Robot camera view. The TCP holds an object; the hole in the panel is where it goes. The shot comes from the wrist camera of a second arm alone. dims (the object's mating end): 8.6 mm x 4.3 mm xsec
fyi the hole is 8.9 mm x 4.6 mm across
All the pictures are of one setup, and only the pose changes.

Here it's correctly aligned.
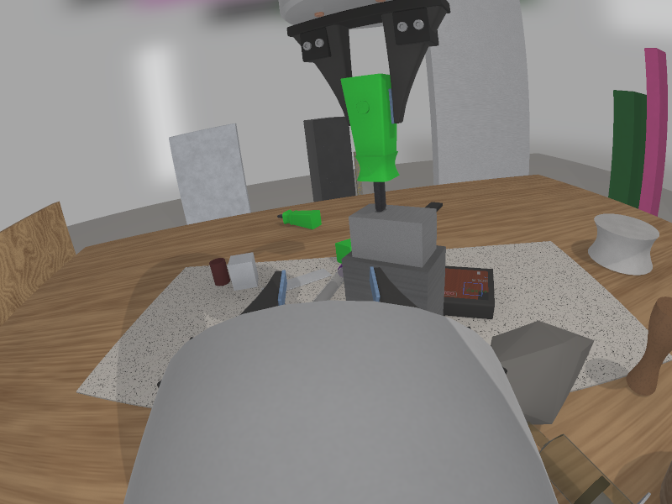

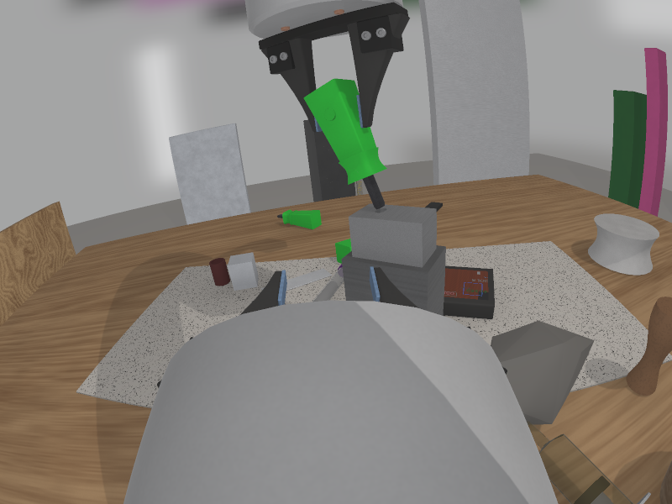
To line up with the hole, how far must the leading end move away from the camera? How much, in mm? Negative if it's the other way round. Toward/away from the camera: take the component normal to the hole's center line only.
0.0

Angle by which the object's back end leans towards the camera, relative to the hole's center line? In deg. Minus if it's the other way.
-10
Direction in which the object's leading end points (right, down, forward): [0.39, 0.91, 0.17]

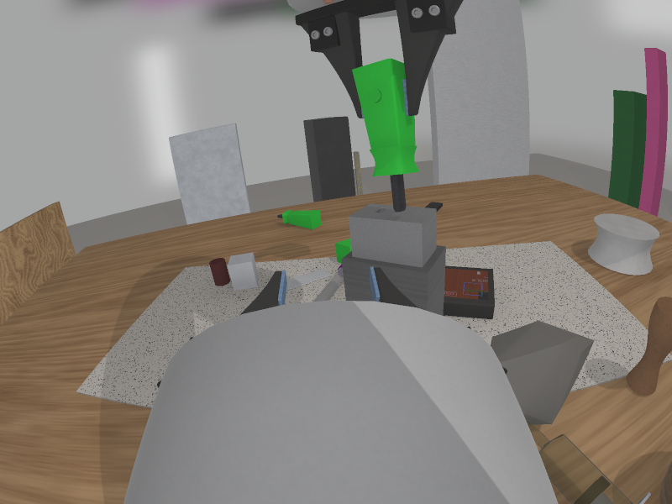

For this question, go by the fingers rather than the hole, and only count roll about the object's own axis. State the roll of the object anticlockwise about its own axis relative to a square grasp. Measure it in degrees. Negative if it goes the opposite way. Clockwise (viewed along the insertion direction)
-5

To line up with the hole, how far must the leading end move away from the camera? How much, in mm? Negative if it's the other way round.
18.4

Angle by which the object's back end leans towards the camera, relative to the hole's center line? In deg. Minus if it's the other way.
-10
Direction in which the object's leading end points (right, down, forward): [0.12, 0.96, 0.23]

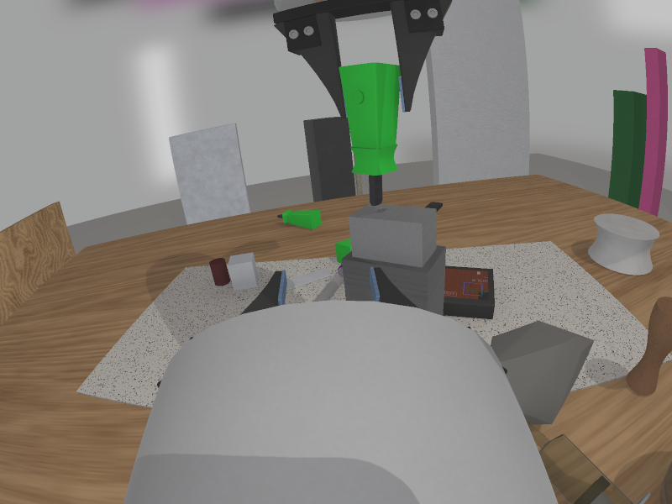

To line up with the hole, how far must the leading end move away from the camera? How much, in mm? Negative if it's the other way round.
5.6

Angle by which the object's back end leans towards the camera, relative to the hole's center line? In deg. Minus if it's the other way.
1
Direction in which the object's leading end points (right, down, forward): [0.07, 0.90, 0.42]

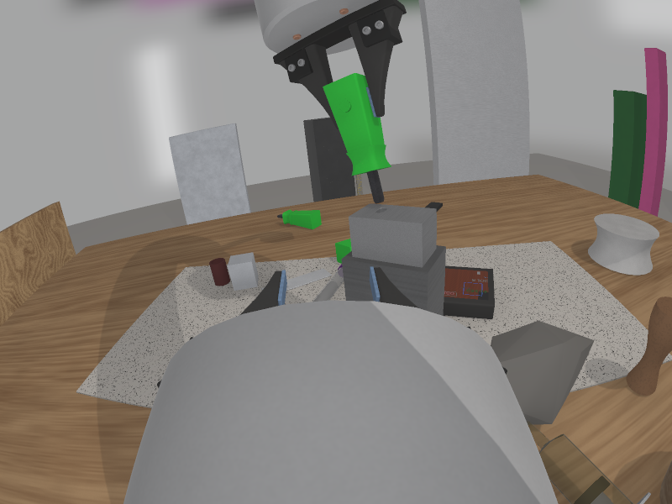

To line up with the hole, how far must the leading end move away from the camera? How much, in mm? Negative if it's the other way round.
-6.9

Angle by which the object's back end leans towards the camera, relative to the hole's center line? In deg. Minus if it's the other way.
-12
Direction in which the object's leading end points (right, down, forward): [0.24, 0.95, 0.18]

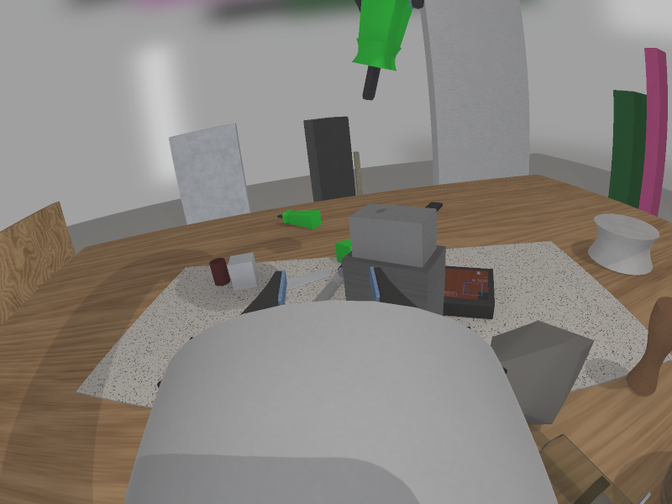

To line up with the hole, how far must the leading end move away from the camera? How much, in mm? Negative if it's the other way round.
-5.5

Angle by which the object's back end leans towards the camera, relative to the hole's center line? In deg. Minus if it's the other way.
9
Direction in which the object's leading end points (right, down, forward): [-0.17, 0.82, 0.54]

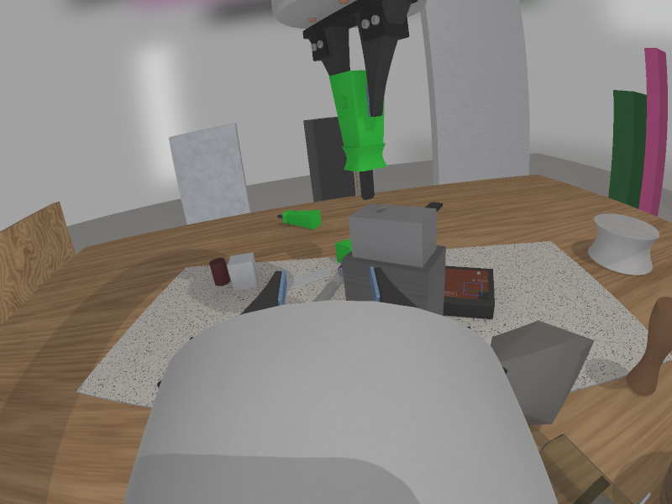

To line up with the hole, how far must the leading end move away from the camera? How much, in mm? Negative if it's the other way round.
-11.9

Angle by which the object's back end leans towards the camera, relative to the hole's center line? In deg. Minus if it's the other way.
0
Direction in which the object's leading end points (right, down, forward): [0.11, 0.91, 0.40]

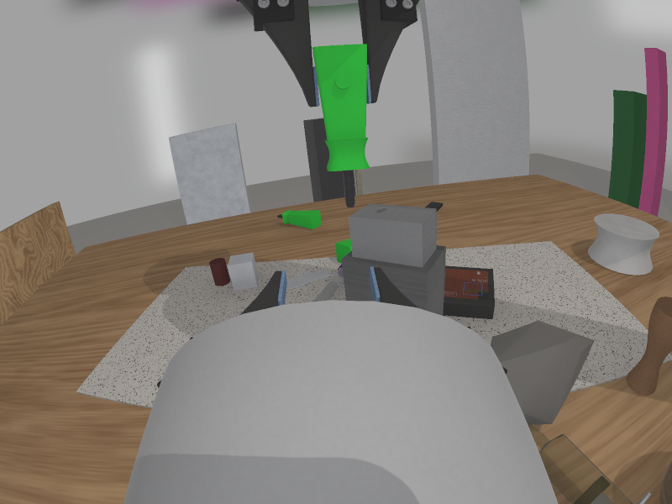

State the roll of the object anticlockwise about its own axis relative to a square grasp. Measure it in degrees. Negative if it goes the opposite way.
-10

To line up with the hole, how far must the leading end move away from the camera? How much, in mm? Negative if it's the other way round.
26.8

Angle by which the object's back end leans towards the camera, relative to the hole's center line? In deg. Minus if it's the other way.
-2
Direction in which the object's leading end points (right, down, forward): [0.08, 0.92, 0.37]
